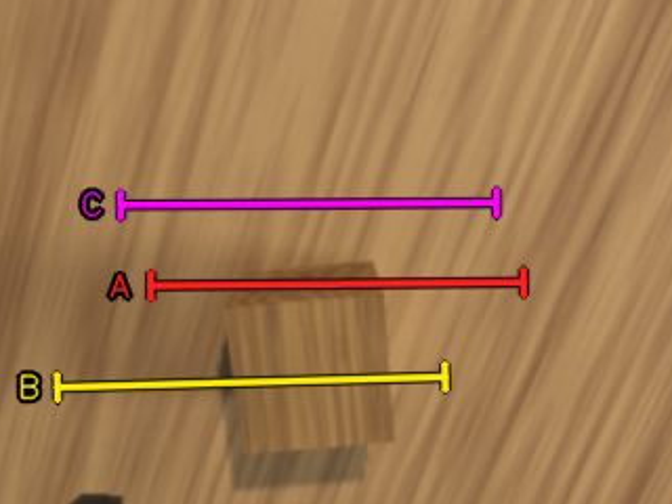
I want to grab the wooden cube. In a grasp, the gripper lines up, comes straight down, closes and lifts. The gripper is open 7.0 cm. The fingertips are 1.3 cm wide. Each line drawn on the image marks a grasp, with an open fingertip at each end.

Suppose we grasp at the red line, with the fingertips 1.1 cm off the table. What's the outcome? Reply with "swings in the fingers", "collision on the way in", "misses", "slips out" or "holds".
holds
